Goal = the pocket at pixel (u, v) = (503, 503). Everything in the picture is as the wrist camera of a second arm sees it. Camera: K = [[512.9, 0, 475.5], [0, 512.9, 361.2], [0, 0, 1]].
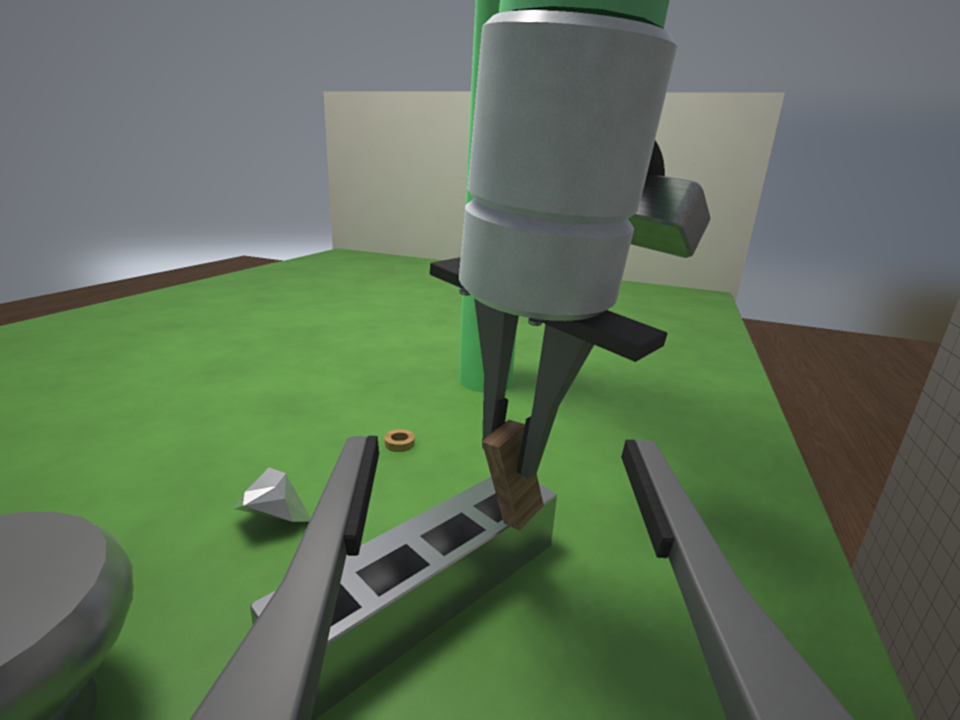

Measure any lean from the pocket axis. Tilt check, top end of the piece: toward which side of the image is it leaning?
Left
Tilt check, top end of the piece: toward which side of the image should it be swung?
Right
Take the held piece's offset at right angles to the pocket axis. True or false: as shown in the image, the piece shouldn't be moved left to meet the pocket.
False
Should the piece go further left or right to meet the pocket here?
left
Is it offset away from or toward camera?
Toward
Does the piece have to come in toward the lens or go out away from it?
out
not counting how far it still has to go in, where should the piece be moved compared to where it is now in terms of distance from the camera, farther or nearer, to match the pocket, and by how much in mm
farther, 12.4 mm
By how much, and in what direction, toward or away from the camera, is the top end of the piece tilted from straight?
5.7° toward the camera
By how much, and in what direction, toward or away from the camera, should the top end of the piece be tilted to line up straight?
5.7° away from the camera
